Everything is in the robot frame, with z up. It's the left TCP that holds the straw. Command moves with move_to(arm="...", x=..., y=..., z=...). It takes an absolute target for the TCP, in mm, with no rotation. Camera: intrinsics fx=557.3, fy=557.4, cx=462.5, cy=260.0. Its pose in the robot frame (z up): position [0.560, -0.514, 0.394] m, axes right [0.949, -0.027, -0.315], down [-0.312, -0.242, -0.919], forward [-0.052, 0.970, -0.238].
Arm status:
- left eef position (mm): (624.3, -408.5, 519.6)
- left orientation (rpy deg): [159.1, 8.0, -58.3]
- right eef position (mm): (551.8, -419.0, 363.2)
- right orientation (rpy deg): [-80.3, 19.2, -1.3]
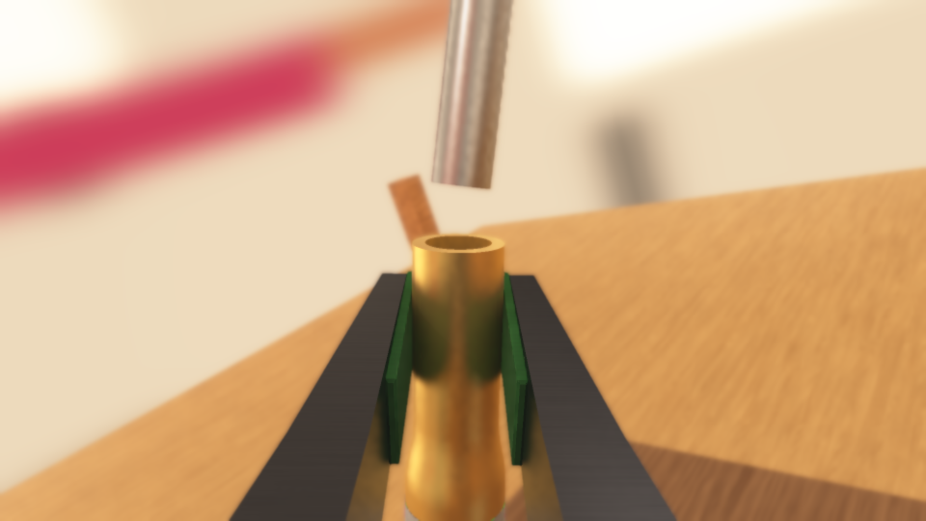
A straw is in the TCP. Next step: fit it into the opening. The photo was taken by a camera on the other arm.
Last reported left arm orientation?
[159.1, 8.0, -58.3]
